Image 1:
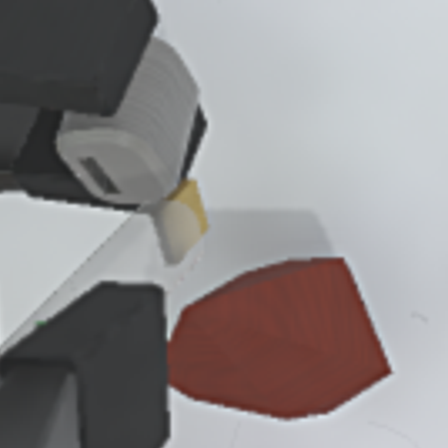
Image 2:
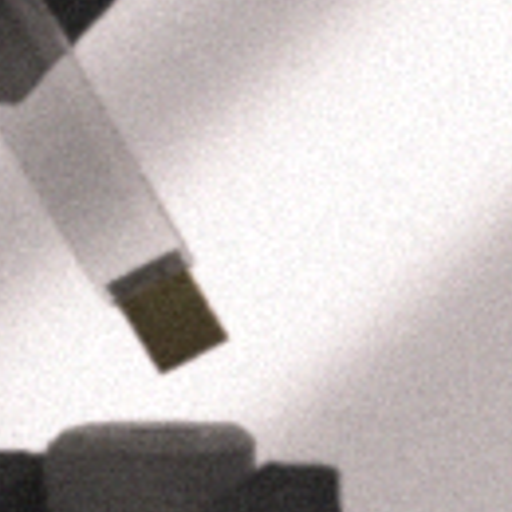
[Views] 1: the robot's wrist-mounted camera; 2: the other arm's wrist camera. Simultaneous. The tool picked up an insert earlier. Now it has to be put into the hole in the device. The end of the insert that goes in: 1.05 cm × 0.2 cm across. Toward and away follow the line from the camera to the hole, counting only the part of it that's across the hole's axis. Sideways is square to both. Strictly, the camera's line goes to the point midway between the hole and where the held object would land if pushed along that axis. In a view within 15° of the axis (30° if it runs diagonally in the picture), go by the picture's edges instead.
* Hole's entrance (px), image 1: (99, 176)
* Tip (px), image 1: (197, 202)
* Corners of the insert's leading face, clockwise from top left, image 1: (186, 178), (195, 178), (208, 226), (199, 226)
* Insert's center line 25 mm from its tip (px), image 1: (134, 271)
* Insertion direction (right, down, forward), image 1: [0.05, -0.85, 0.52]
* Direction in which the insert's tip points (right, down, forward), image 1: [0.19, -0.49, 0.85]
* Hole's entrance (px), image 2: (147, 430)
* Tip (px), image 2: (196, 359)
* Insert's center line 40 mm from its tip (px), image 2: (35, 89)
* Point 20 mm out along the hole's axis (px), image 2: (144, 264)
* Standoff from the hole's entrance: 7.2 mm
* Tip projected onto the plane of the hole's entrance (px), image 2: (197, 411)
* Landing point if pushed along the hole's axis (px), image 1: (205, 171)
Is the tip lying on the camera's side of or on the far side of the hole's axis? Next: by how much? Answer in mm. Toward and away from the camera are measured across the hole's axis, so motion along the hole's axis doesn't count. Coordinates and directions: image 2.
Far side, 20.5 mm
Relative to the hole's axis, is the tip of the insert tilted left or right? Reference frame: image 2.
Right
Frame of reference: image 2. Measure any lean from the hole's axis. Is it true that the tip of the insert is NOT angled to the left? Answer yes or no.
yes
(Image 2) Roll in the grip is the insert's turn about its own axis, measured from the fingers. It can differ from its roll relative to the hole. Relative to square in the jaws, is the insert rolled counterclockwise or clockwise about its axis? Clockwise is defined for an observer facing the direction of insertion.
Counterclockwise
